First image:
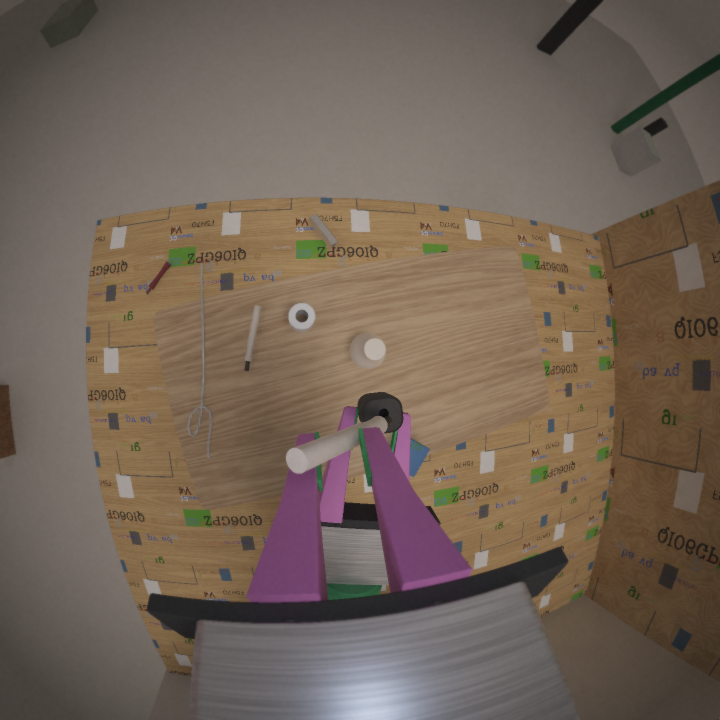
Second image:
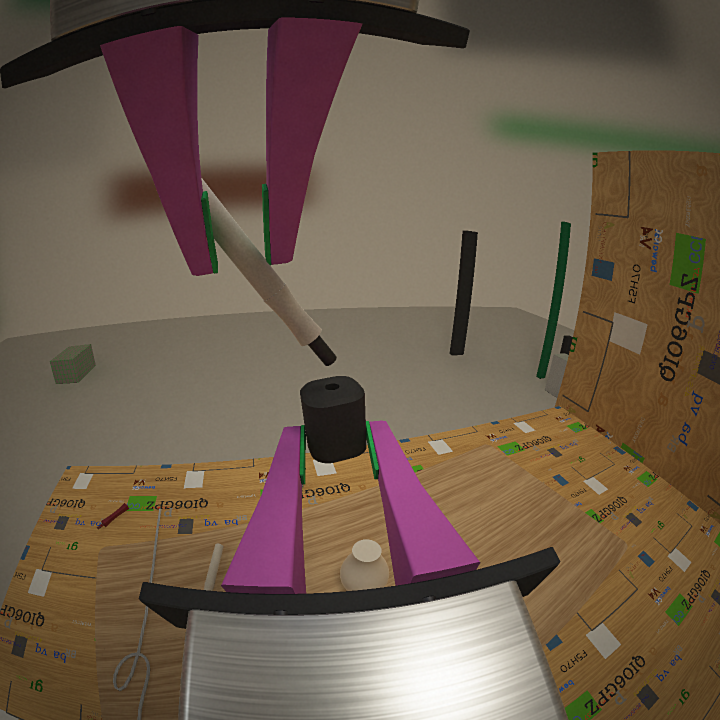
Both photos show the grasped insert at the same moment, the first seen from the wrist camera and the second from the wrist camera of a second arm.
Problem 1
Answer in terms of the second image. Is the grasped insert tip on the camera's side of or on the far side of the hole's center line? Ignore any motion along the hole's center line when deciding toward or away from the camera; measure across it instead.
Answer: Camera's side
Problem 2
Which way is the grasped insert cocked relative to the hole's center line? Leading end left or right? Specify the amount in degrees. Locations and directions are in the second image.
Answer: 31.6° right
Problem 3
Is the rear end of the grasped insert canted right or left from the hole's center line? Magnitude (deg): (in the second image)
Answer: 31.6° left
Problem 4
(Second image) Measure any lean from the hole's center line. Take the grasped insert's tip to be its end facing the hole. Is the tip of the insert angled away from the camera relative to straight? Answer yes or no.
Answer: yes
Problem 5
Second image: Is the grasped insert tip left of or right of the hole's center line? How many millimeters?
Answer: 0.4 mm right
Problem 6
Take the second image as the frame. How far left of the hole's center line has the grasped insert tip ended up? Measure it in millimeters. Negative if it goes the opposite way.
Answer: -0.4
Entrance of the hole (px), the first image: (383, 413)
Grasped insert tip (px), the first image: (387, 420)
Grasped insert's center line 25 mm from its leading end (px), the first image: (367, 430)
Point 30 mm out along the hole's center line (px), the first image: (394, 422)
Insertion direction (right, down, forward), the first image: [-0.10, 0.01, 1.00]
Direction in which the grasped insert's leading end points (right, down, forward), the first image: [0.45, -0.01, 0.90]
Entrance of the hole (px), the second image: (332, 386)
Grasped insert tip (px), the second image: (331, 361)
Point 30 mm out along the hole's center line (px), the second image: (325, 309)
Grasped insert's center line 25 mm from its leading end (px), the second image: (287, 308)
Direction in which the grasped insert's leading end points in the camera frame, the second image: [0.54, 0.70, 0.46]
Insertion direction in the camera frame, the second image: [0.04, 0.92, 0.39]
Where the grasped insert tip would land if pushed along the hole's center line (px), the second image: (333, 389)
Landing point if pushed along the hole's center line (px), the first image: (384, 417)
